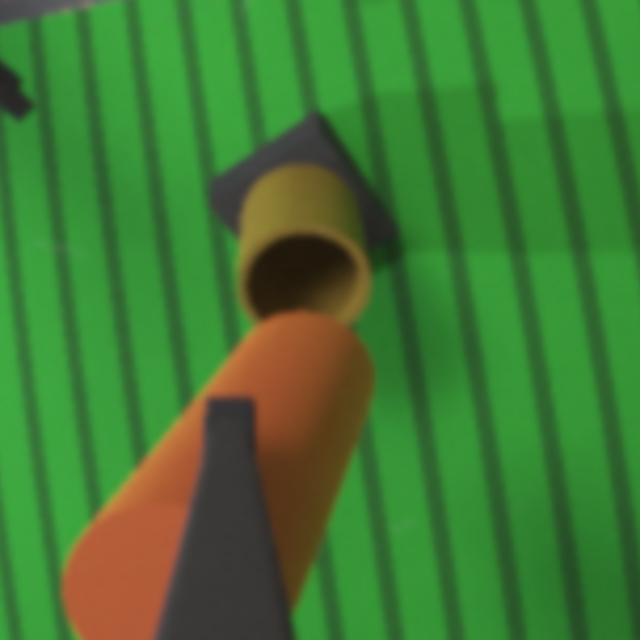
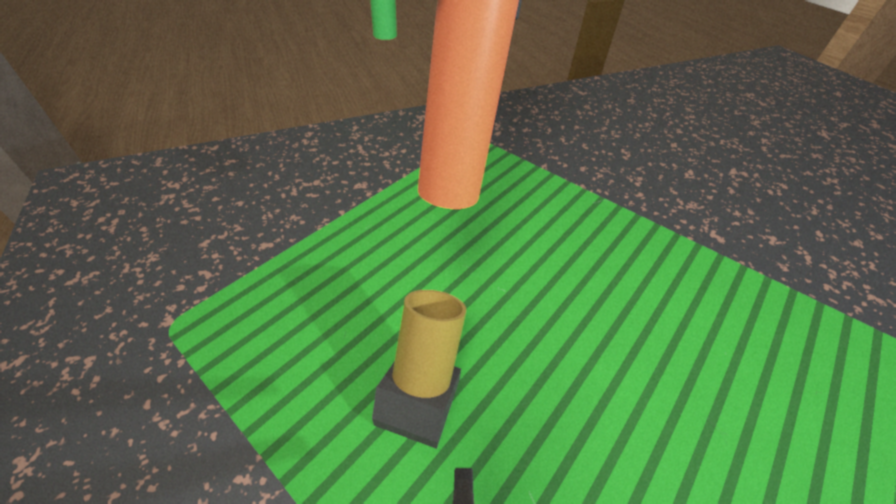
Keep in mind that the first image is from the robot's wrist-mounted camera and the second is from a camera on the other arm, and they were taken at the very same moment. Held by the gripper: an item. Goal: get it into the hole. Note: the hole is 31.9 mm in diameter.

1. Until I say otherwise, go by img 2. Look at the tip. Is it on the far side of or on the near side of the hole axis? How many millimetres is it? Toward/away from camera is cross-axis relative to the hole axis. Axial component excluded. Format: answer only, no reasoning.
5.5 mm to the near side

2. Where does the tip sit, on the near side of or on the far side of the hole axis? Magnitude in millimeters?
5.5 mm to the near side
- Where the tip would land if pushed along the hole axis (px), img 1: [300, 261]
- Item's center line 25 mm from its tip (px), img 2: [455, 146]

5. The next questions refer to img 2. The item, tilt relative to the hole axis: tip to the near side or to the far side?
Far side

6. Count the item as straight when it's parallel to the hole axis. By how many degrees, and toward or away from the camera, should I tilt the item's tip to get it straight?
15.0 degrees, toward the camera.

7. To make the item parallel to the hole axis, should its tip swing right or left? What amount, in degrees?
1.5 degrees left

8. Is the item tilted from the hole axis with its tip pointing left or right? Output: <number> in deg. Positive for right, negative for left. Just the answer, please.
+1.5
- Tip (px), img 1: [304, 379]
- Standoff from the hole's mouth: 67.2 mm
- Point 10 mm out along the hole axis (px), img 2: [438, 289]

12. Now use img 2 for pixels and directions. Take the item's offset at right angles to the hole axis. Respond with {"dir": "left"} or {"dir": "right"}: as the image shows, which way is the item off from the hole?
{"dir": "left"}

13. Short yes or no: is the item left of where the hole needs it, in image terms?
Yes
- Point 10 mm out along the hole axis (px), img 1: [304, 300]
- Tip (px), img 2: [448, 192]
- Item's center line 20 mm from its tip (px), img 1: [288, 407]
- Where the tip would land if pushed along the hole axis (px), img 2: [426, 307]
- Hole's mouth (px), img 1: [303, 285]
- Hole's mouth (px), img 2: [435, 304]
